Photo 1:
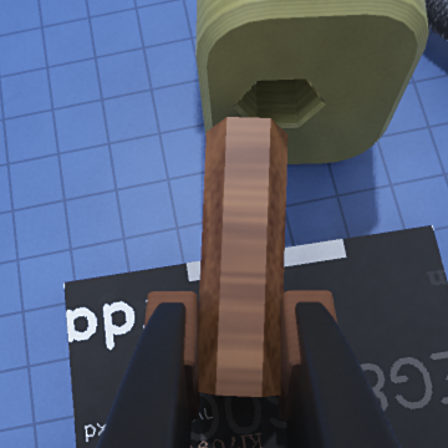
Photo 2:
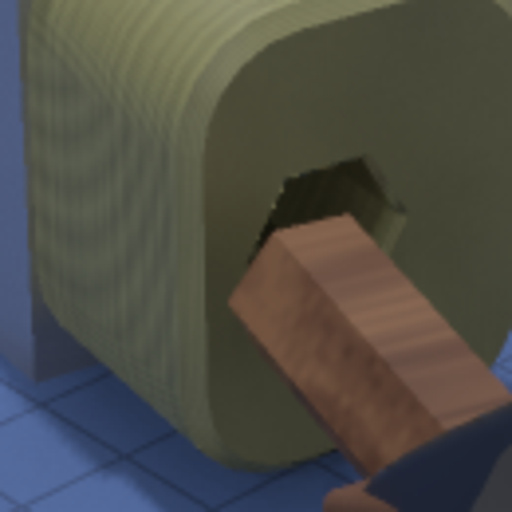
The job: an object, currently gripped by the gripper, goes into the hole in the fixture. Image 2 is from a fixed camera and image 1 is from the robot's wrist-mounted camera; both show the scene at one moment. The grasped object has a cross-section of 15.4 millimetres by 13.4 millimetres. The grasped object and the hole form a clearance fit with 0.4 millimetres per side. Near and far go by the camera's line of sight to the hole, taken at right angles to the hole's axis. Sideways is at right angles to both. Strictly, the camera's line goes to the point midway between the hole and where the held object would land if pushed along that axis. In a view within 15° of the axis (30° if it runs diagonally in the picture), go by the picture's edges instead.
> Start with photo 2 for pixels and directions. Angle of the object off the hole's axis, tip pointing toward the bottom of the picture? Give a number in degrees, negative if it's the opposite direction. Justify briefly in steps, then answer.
Tip at [303, 283]
20 mm back along its center line: [416, 414]
If it were straight, that would be at [428, 382]
The difference has a component of 32.9 px toward the bottom of the picture
At about 11.74 px/mm, that's 32.9 / 11.74 = 2.8 mm
Its back end leans asin(2.8 / 20) = 8° that way, so its tip points toward the top of the picture
Answer: -8
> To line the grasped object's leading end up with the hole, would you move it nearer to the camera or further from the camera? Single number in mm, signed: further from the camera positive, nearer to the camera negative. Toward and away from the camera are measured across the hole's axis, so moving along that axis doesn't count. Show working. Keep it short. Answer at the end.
Photo 2: tip at [303, 283], hole at [328, 239]
Photo 1: tip at [247, 133], hole at [279, 105]
Let g be the gap along the axis, d the offset away from photo 2's camera, and s the offset downward in photo 2
s ≈ 4.5 mm
In photo 2 it looks 0.6 mm out along the axis: 0.68 g + 0.74 d - 0.01 s = 0.6
In photo 1 it looks -6.2 mm across the axis (right is positive): 0.62 d - 0.79 s = -6.2
Solving: g = 5.6 mm, d = -4.3 mm
Answer: 4.3
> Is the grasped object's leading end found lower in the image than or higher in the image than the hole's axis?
Lower
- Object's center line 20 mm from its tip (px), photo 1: [243, 237]
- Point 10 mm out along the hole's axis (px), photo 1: [281, 153]
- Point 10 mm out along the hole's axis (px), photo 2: [388, 285]
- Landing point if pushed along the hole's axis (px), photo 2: [270, 257]
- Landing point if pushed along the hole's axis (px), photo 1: [246, 106]
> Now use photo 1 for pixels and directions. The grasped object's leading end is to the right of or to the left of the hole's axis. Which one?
Left
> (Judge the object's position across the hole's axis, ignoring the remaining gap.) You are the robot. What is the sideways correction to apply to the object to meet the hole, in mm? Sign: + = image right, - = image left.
+6.3 mm
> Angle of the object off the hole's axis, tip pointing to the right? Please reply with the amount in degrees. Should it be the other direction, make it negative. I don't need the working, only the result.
3
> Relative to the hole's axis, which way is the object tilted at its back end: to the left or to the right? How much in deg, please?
3° left
